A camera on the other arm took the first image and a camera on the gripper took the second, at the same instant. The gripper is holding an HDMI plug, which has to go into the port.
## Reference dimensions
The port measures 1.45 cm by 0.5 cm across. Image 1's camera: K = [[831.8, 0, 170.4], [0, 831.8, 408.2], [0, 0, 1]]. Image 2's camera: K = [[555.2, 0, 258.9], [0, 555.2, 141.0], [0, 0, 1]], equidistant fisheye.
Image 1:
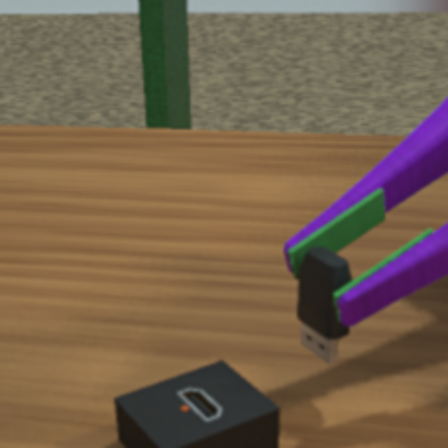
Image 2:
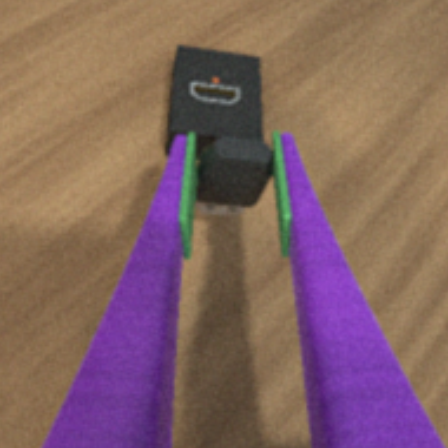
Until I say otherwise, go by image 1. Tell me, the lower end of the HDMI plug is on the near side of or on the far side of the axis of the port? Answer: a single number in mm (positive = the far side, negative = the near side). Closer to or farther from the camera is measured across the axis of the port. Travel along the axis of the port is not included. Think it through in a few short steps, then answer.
Image 1: tip at (320,352), port at (201,403)
Image 2: tip at (218,207), port at (215,93)
Let g be the gap along the axis, d the offset away from image 1's camera, and s the offset to the right in image 1
s ≈ 33.5 mm
In image 1 it looks 13.9 mm out along the axis: 0.82 g + 0.58 d - 0.05 s = 13.9
In image 2 it looks 10.4 mm across the axis (right is positive): 0.92 d - 0.39 s = 10.4
Solving: g = 1.0 mm, d = 25.5 mm
Final answer: 25.5

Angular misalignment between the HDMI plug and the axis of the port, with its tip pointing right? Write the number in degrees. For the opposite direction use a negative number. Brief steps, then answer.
Tip at (320,352)
30 mm back along its center line: (326,259)
If it were straight, that would be at (326,259)
The difference has a component of 0.0 px left
At about 3.7 px/mm, that's 0.0 / 3.7 = 0.0 mm
Its top leans asin(0.0 / 30) = 0° that way
Final answer: 0

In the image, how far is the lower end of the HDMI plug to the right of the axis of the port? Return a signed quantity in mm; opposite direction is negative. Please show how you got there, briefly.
Tip at (320,352), port at (201,403)
Gap along the axis ≈ 1.3 mm
Pushed straight in, it lands at (320,355)
Its miss has a component of 117.6 px right
Scale that way ≈ 3.51 px/mm
Offset = 117.6 / 3.51 = 33.5 mm
Final answer: 33.5
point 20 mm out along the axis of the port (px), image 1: (199,340)
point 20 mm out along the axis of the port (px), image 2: (228,52)
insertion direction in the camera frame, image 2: [-0.25, 0.54, 0.80]
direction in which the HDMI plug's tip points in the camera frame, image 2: [-0.25, 0.54, 0.80]
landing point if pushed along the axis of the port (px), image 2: (217,209)

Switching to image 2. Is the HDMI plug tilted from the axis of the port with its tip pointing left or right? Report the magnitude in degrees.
0°
